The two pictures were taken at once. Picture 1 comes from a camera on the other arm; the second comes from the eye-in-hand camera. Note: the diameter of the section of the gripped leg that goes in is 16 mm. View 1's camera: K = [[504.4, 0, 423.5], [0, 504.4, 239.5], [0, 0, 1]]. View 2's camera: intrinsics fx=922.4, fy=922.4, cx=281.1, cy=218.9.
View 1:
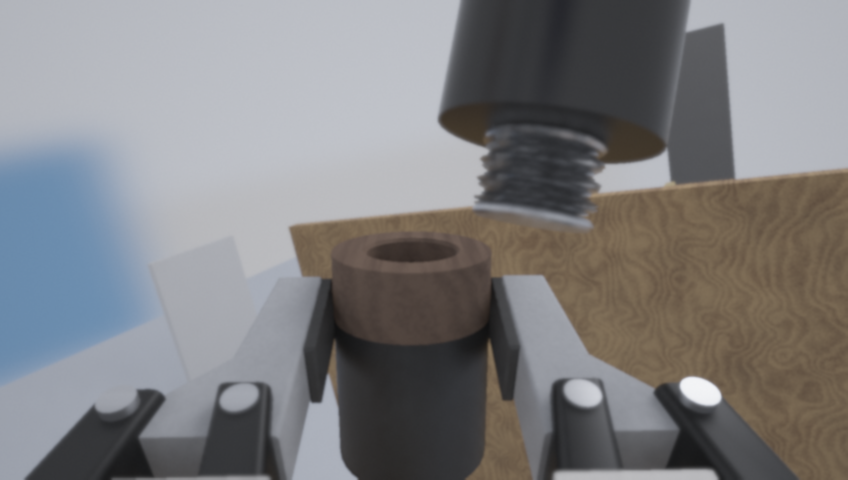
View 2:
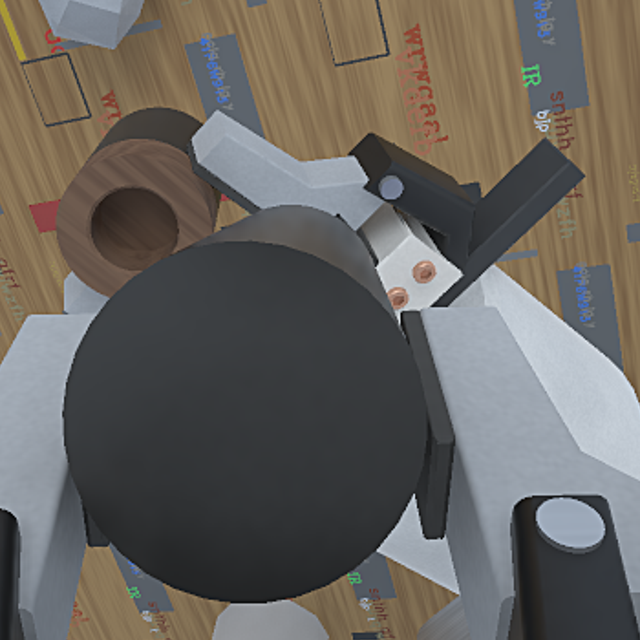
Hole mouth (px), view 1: [411, 249]
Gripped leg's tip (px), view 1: [530, 223]
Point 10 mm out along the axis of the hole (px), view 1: [411, 194]
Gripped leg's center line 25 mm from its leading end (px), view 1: [564, 32]
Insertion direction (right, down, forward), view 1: [0.00, 0.97, 0.24]
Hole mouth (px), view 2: [134, 231]
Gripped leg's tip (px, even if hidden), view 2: [294, 283]
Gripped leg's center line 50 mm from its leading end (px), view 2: [278, 326]
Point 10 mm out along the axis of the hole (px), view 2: [125, 250]
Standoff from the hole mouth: 0.010 m
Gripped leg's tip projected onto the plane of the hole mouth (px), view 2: [293, 261]
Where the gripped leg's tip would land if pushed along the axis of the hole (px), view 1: [526, 298]

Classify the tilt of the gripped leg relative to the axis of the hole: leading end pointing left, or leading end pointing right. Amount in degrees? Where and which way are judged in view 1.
Left, 9°

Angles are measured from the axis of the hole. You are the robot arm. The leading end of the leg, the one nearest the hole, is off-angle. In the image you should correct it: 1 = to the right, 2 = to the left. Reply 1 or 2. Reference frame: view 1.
1

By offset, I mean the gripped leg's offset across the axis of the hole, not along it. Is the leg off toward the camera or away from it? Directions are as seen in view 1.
toward

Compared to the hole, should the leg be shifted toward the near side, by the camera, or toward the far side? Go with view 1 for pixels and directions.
Toward the far side, 24 mm.

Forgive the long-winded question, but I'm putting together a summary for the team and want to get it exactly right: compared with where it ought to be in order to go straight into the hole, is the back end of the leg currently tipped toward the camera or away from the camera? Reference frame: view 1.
Away

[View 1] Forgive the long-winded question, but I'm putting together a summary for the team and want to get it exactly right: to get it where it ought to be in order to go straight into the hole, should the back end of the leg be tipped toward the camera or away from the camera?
Toward
